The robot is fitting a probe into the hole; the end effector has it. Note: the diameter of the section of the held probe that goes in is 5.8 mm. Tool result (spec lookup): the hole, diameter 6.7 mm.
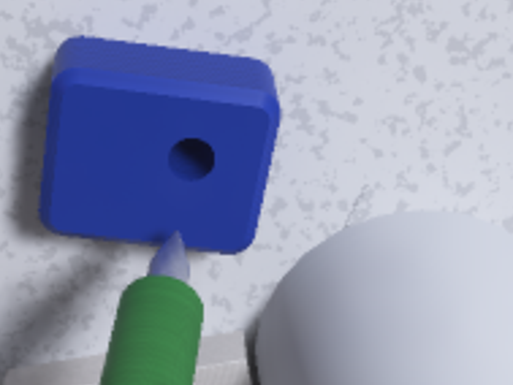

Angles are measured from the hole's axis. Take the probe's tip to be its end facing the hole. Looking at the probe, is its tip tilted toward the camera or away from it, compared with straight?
toward

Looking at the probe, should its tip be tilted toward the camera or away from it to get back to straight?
away

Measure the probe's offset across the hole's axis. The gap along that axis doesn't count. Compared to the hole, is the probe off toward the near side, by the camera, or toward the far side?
Toward the far side, 9.4 mm.

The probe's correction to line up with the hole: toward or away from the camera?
Toward

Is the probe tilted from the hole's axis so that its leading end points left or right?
Right

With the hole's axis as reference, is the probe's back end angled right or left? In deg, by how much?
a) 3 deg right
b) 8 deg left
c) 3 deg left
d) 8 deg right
b
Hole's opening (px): [191, 159]
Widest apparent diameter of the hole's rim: 47 px
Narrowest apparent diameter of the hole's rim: 43 px
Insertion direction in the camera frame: [-0.01, -0.61, 0.79]
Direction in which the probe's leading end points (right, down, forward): [0.13, -0.67, 0.73]

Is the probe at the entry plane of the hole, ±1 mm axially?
No
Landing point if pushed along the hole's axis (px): [175, 219]
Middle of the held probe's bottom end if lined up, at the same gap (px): [192, 172]
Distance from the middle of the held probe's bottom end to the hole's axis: 9.8 mm
